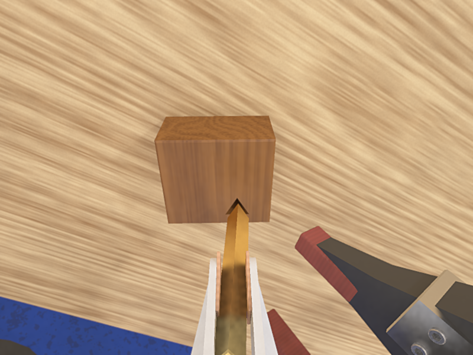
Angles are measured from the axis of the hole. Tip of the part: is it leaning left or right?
Right.
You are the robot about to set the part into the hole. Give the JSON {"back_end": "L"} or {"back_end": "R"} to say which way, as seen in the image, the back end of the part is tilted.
{"back_end": "L"}
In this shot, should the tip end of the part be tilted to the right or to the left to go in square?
It should be tilted to the left.
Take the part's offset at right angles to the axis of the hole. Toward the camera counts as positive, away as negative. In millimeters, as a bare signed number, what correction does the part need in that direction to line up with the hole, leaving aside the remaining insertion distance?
-6.6
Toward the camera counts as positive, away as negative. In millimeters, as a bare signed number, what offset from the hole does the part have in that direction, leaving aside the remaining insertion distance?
6.6
